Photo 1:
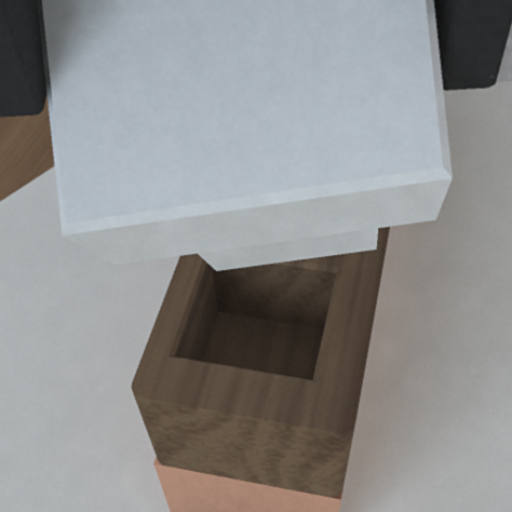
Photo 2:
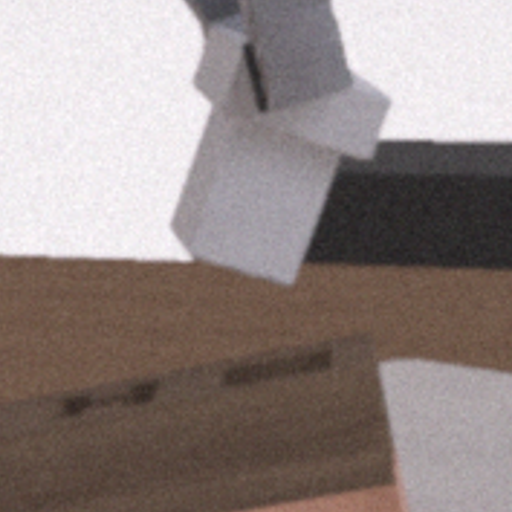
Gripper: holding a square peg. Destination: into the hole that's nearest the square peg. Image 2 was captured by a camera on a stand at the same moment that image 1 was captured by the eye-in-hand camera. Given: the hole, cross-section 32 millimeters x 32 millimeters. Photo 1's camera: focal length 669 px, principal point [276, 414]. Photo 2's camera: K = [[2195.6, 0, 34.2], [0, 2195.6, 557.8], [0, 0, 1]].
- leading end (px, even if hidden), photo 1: [287, 181]
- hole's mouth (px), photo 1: [258, 310]
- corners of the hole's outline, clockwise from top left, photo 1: [209, 250], [336, 270], [313, 377], [173, 353]
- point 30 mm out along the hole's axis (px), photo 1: [253, 213]
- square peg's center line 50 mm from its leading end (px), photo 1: [241, 47]
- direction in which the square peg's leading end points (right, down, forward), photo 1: [0.13, -0.02, 0.99]
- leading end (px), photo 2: [228, 258]
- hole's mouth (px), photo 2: [274, 367]
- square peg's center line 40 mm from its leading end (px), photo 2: [276, 125]
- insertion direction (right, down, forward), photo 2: [0.22, 0.94, 0.25]
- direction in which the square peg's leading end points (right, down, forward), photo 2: [-0.31, 0.89, 0.33]
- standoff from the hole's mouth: 33 mm
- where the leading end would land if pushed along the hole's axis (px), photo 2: [250, 368]
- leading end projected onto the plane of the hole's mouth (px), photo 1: [286, 291]
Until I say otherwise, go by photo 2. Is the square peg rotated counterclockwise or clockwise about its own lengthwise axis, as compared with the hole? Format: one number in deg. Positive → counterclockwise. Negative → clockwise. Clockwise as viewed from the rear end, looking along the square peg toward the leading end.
16
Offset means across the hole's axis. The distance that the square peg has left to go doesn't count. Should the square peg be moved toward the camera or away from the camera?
toward the camera
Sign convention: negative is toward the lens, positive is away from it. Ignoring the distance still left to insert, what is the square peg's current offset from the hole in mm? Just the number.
6
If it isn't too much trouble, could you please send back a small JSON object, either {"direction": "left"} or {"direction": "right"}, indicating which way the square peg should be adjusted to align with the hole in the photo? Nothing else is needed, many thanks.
{"direction": "right"}
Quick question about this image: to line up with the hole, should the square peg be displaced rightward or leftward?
It should be displaced rightward.
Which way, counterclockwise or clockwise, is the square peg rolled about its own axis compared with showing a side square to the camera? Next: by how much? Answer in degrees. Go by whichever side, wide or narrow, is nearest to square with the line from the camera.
counterclockwise, 16°
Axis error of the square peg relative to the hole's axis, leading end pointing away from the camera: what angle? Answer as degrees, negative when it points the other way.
4
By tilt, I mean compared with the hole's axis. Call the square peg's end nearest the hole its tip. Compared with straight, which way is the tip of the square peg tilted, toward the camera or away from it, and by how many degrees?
Away from the camera, 4°
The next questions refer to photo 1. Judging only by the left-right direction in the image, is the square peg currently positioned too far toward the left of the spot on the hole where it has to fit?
No
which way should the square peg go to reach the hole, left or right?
left
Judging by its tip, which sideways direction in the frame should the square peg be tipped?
Left
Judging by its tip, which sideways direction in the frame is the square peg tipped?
Right
